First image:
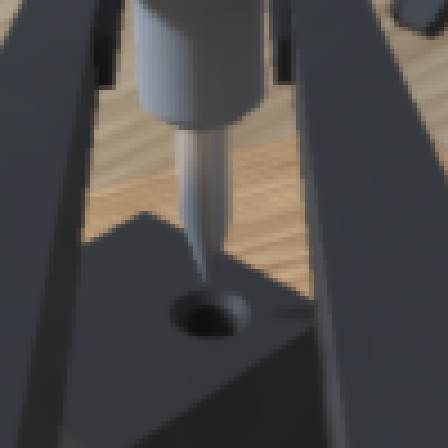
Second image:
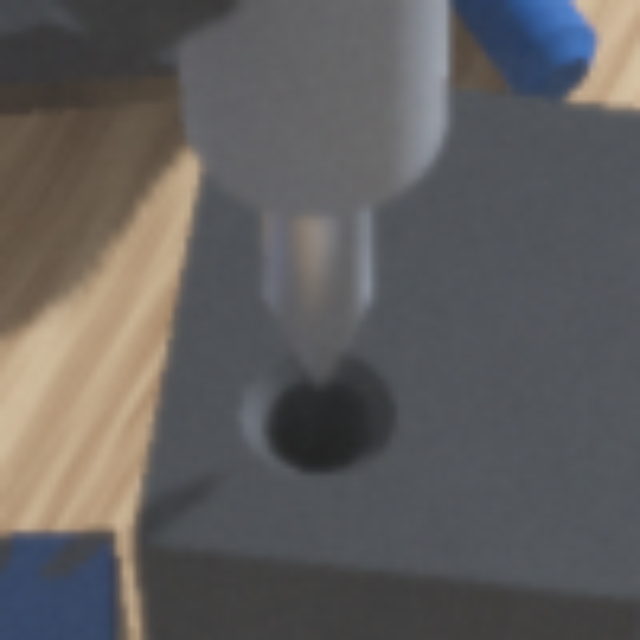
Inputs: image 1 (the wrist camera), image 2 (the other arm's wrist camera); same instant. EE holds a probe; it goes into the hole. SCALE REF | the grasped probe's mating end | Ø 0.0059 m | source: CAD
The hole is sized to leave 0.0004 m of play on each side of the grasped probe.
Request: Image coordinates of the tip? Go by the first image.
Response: (209, 282)
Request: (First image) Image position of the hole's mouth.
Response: (209, 313)
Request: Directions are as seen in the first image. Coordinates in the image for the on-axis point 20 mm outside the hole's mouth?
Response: (204, 160)
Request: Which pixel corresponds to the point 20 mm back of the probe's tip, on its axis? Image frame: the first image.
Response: (203, 126)
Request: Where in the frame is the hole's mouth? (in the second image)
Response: (318, 414)
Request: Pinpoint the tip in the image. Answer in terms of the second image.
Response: (320, 380)
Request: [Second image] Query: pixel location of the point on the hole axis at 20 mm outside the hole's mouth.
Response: (311, 203)
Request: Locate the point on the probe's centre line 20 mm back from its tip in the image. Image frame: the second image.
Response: (315, 162)
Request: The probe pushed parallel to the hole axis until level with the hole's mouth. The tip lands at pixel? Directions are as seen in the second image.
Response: (321, 418)
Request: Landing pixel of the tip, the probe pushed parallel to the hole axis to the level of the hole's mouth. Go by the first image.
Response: (210, 311)
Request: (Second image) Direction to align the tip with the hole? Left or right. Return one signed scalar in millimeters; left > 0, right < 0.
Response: +0.2
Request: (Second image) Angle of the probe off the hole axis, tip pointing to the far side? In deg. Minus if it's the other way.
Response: 0
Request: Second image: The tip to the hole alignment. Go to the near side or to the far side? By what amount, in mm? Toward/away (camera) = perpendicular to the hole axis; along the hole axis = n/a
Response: 0.3 mm to the far side
